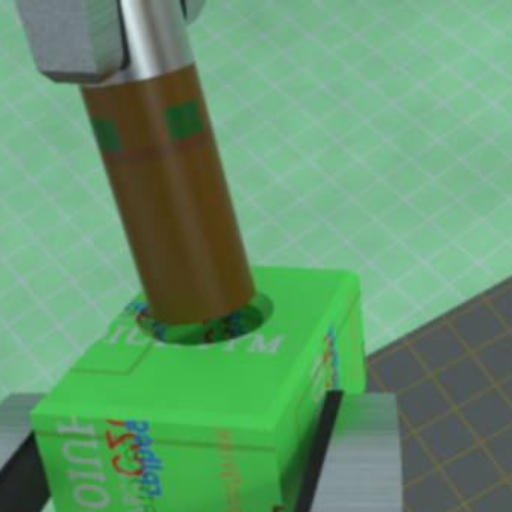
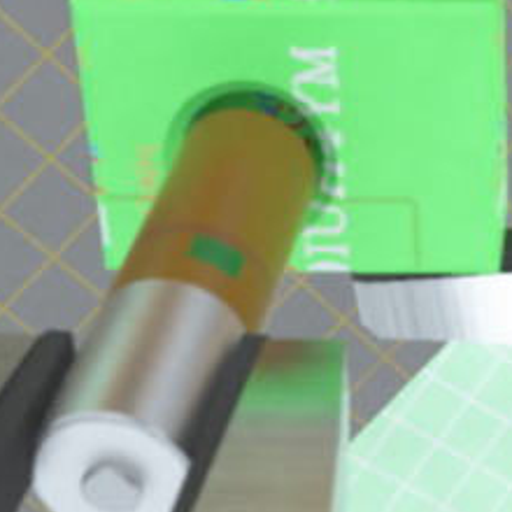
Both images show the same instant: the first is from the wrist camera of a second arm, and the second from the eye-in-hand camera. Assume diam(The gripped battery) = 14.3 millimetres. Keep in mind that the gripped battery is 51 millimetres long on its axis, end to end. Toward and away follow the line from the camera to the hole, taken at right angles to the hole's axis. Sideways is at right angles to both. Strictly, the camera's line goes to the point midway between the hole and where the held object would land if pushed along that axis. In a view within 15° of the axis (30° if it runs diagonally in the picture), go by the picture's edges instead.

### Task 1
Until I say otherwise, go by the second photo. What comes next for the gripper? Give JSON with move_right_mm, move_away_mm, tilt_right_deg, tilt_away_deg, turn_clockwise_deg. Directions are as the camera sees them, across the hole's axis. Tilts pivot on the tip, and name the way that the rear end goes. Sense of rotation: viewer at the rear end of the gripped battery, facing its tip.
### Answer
{"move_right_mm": 0.0, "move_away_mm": 0.0, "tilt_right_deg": -1, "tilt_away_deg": -9, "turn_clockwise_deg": 0}
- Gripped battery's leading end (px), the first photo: (204, 305)
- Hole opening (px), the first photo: (205, 313)
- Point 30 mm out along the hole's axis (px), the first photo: (171, 91)
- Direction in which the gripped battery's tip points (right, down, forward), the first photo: [0.15, 0.88, 0.46]
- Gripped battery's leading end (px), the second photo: (248, 168)
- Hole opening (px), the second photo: (250, 164)
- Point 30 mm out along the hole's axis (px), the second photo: (190, 288)
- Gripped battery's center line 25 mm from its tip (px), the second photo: (189, 307)
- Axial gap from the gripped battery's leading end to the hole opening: 1.2 mm
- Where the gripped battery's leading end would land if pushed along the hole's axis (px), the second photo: (250, 164)
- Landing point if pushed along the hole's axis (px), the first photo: (205, 313)
